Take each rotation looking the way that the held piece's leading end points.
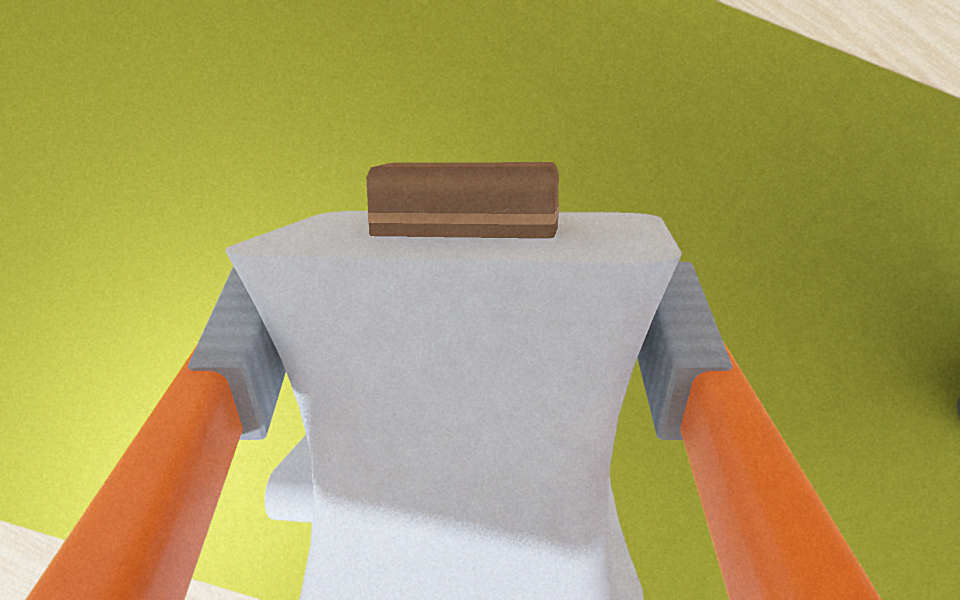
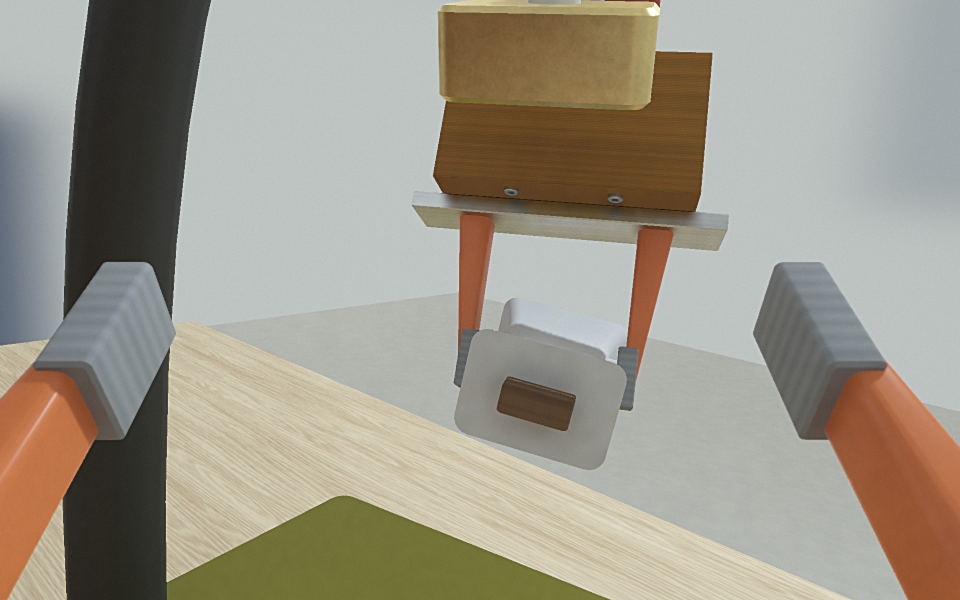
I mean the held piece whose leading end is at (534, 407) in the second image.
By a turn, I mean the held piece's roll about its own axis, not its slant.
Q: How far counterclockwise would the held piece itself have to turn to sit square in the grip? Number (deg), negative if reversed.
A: -9
